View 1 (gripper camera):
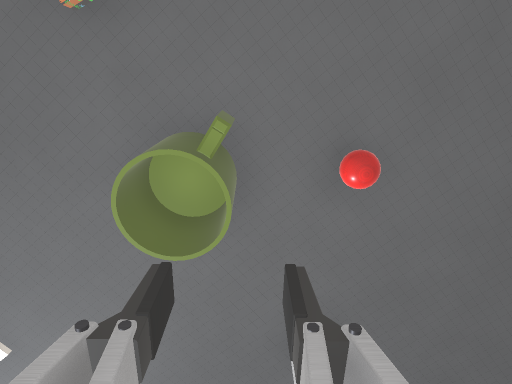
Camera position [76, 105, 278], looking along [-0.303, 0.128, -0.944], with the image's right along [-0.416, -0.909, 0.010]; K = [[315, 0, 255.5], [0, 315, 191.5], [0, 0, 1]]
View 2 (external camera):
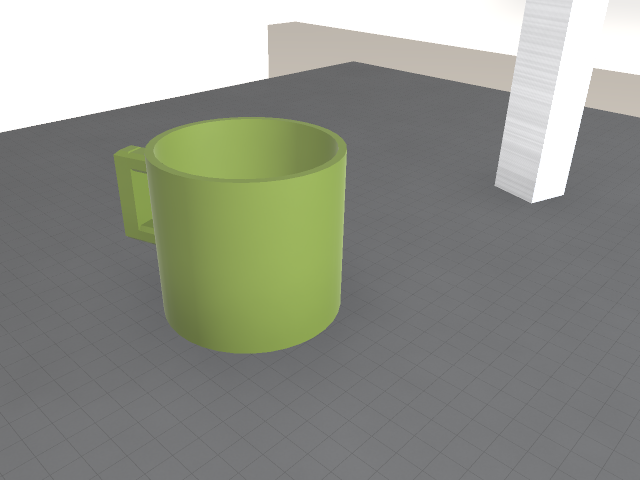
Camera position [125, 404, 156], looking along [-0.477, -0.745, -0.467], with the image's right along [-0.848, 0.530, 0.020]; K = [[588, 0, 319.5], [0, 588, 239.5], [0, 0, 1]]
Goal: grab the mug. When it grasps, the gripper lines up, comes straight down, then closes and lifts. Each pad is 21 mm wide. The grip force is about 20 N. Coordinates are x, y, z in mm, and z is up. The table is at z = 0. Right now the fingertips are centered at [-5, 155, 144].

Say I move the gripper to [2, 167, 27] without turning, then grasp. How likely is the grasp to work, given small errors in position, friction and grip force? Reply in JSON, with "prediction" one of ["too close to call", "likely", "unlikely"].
{"prediction": "likely"}

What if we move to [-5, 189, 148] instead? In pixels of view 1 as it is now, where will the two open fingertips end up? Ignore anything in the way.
[113, 310] and [223, 312]

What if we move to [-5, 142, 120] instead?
[205, 248] and [302, 249]
